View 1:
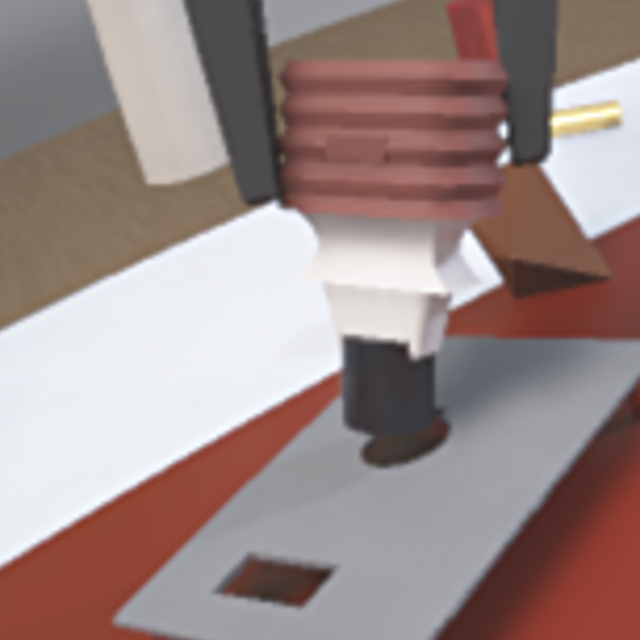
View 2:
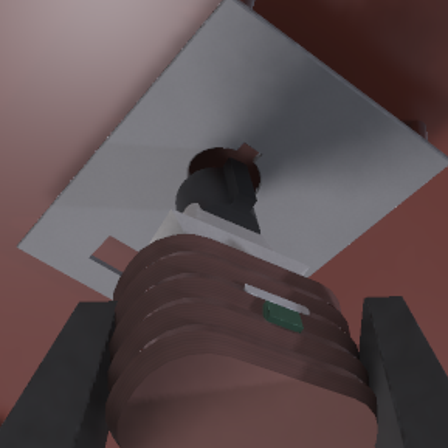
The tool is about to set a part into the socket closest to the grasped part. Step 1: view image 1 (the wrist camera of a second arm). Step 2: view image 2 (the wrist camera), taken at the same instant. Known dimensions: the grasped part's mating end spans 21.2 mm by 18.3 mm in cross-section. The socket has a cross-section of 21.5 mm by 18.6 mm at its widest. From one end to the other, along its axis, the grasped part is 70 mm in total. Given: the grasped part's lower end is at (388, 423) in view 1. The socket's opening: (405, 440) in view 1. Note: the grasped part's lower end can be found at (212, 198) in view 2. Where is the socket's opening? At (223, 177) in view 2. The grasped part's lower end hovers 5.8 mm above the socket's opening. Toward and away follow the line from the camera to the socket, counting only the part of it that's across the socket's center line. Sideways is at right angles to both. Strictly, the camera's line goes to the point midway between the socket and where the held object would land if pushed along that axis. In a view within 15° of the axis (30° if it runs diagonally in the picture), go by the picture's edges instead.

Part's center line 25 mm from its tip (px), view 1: (388, 297)
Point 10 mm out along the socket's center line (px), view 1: (390, 397)
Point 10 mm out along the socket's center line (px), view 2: (216, 204)
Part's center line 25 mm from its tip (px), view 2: (223, 257)
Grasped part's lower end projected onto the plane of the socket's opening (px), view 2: (217, 182)
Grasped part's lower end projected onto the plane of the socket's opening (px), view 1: (397, 447)

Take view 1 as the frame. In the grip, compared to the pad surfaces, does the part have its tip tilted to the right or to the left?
Left

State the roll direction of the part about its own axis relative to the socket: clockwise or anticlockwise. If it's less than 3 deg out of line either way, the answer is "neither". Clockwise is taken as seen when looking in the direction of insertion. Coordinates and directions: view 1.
Anticlockwise

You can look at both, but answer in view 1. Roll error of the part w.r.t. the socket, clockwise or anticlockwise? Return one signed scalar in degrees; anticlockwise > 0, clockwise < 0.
5.0

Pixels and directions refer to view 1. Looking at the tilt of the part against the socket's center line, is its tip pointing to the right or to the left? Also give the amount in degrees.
18.0 deg left

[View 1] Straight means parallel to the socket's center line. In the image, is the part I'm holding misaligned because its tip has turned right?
No

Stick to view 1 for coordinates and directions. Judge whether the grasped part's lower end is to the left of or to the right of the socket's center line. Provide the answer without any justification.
Left

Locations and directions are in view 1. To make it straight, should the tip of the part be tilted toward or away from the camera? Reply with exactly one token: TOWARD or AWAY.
AWAY

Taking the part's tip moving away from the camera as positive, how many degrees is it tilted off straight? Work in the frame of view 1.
-9.8°

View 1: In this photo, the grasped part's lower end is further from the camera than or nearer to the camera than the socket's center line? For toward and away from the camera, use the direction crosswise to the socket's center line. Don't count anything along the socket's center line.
Nearer

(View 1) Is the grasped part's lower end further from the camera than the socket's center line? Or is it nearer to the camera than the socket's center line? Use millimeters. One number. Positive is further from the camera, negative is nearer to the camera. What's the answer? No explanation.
-2
